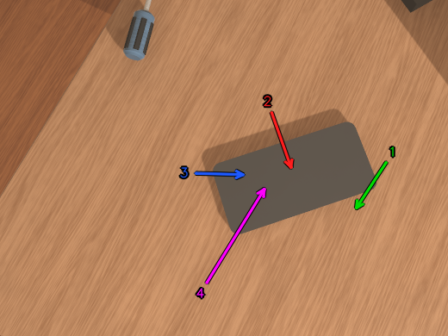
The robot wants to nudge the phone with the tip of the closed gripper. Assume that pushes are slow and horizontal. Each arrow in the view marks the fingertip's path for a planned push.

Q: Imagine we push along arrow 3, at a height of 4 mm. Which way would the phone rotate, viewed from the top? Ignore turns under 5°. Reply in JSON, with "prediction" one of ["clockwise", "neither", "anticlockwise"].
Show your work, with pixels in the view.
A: The push goes from (195, 173) to (243, 174).
In the view, it goes mostly right.
The center of mass is at (293, 177).
The push's line passes through the center of mass.
Pushing right, through the center of mass, slides it with almost no turn.
Answer: {"prediction": "neither"}
